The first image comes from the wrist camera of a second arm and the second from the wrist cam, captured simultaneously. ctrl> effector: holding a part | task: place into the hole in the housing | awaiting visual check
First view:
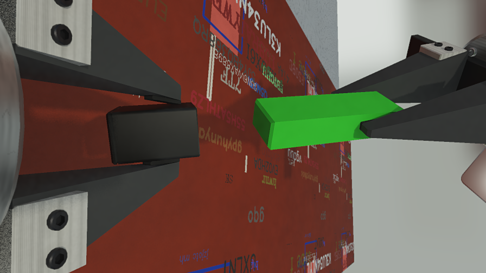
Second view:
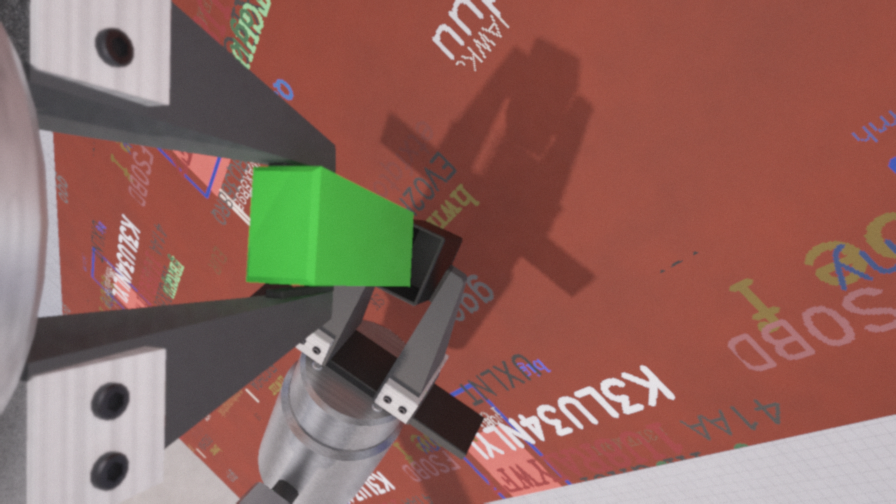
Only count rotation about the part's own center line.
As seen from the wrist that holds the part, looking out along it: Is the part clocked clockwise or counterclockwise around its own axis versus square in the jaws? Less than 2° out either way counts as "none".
none
